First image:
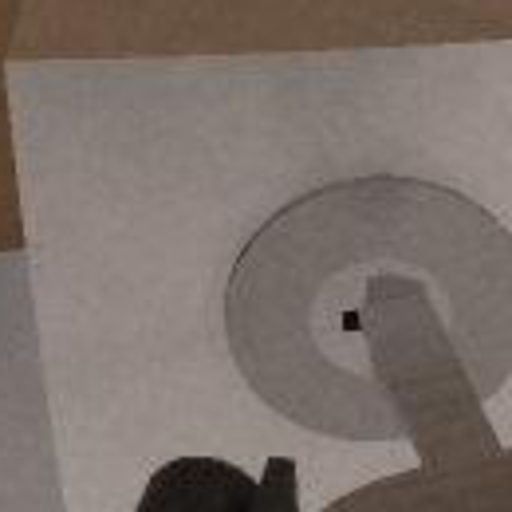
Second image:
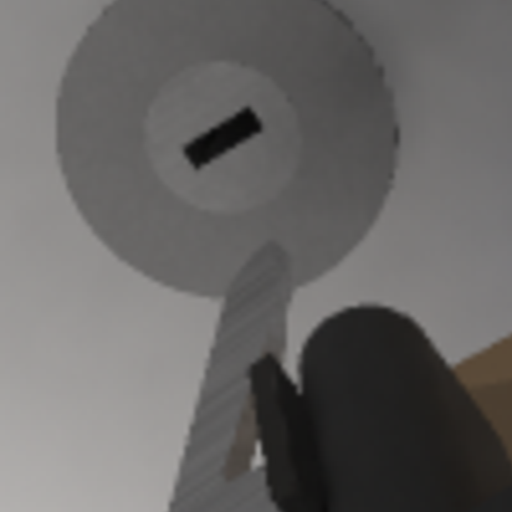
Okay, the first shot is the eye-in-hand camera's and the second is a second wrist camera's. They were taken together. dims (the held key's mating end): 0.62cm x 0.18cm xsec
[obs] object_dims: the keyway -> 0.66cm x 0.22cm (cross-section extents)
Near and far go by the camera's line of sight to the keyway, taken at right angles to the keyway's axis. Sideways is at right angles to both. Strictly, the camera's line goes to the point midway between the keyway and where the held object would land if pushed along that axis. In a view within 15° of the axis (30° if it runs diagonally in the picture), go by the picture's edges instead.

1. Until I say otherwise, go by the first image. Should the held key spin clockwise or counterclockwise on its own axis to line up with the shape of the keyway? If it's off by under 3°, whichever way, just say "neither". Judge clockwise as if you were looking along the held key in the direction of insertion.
clockwise
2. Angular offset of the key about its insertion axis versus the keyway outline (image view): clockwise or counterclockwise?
counterclockwise
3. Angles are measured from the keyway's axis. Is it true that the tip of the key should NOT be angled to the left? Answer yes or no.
yes
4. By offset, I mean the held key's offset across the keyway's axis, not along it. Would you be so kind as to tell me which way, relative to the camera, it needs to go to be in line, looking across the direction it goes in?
Away from the camera
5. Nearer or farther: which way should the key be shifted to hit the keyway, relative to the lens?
Farther
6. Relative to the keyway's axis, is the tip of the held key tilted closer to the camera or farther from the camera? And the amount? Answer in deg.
farther, 7.4°
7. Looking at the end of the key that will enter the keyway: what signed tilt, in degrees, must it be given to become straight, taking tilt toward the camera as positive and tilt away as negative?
7.4°
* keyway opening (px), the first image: [380, 318]
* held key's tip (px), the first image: [379, 285]
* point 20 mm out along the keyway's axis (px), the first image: [407, 450]
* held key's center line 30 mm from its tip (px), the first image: [450, 456]
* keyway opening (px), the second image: [222, 138]
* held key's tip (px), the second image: [271, 254]
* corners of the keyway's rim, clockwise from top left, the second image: [180, 147], [249, 105], [265, 128], [196, 170]
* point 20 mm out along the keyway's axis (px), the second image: [173, 225]
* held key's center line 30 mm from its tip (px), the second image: [215, 493]
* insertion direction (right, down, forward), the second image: [0.21, -0.26, 0.94]
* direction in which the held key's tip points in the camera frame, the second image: [0.18, -0.40, 0.90]
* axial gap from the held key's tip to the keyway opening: 8 mm
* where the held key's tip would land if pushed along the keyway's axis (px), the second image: [286, 218]
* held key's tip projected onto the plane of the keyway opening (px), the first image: [369, 239]
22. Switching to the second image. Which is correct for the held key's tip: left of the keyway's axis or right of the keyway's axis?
right
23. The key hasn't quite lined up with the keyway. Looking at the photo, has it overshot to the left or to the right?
It has overshot to the right.
